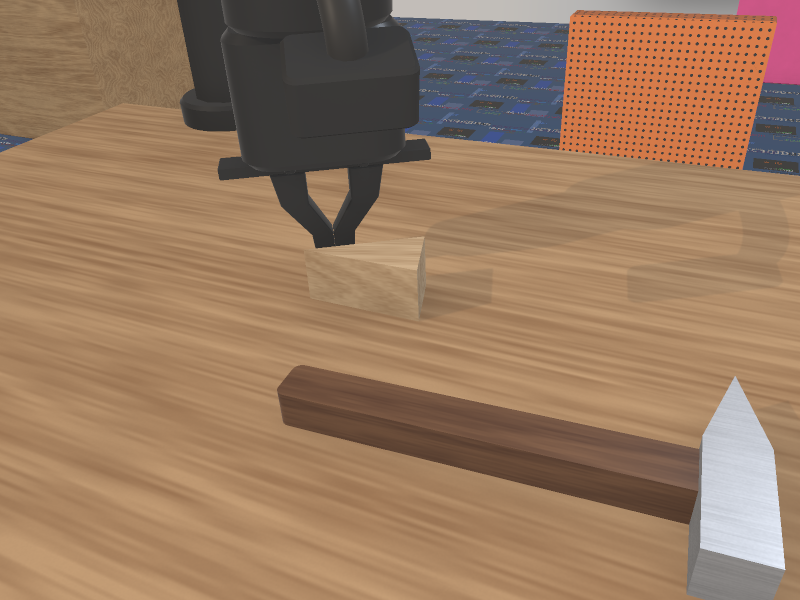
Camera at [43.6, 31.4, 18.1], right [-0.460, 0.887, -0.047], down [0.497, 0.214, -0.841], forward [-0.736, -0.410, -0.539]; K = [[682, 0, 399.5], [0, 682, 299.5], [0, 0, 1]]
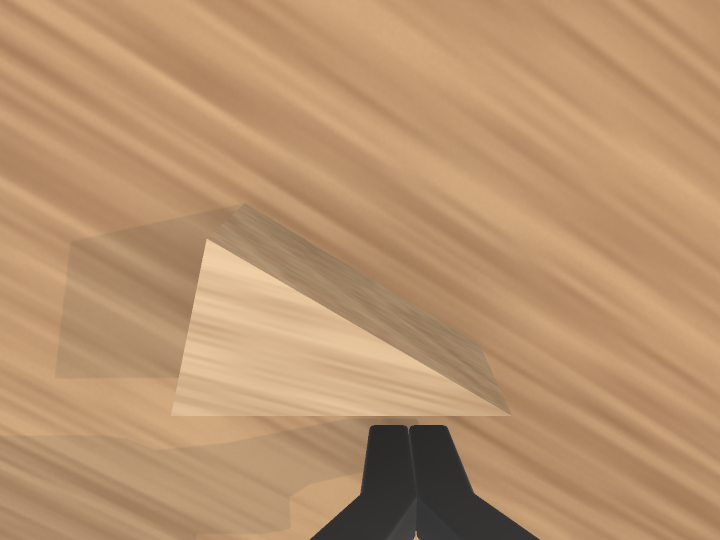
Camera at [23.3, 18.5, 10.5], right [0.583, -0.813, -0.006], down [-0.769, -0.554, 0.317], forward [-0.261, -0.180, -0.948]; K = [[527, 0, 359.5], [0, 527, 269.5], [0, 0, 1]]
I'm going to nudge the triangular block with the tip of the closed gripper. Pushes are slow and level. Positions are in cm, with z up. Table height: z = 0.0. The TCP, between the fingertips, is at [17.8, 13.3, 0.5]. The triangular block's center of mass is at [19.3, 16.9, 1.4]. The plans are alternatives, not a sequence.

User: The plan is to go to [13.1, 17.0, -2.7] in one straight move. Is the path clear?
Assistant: No

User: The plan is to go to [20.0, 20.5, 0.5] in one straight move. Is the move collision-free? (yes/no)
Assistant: no

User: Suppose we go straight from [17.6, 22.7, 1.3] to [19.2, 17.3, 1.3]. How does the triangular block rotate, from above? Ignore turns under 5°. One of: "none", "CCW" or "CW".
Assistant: none

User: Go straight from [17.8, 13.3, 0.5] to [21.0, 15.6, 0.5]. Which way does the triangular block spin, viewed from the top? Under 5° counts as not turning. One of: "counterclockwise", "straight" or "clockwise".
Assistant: counterclockwise
